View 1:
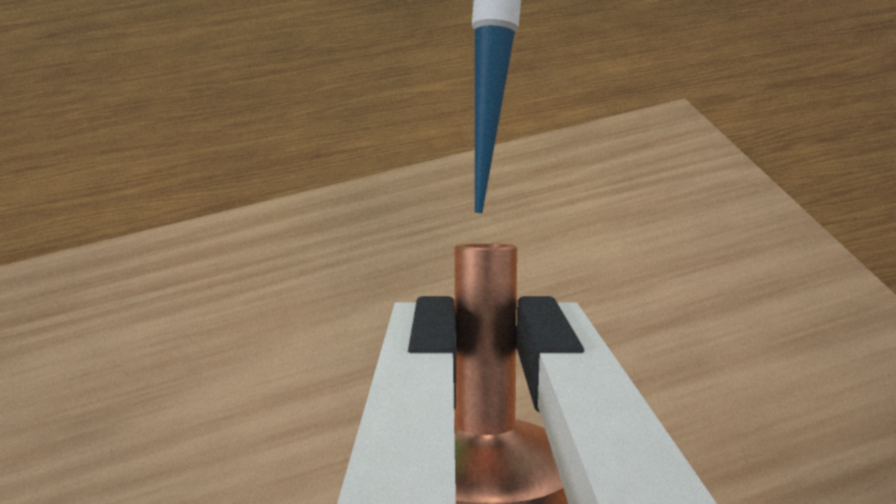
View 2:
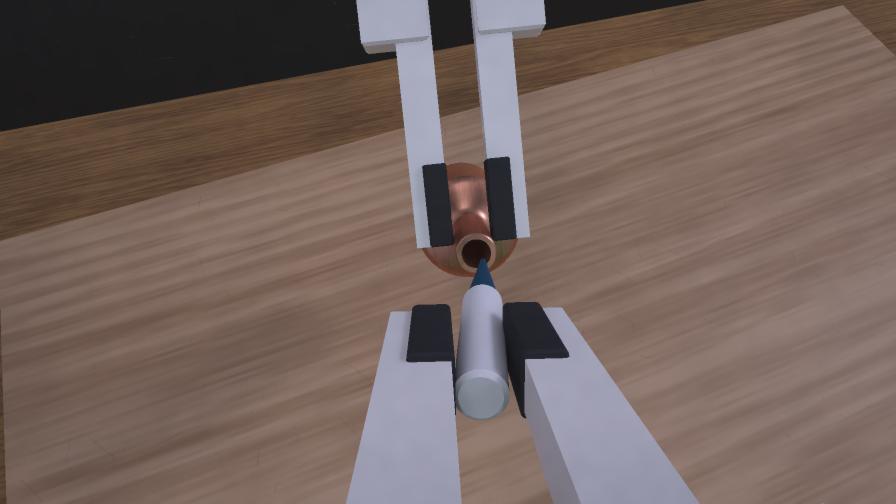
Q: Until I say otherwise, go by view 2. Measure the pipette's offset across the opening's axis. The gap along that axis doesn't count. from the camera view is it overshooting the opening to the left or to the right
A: to the right
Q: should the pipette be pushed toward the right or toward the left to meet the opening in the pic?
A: toward the left
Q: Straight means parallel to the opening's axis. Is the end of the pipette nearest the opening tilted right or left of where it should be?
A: right
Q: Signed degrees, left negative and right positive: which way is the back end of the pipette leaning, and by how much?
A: -4.7°
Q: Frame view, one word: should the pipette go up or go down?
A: up
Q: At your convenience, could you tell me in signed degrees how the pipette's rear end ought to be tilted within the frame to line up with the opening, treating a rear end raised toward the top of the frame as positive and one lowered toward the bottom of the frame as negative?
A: +1.8°
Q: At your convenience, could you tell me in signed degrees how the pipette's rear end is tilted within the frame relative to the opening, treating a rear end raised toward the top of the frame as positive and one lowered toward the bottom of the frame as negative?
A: -1.8°
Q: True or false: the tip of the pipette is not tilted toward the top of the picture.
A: False
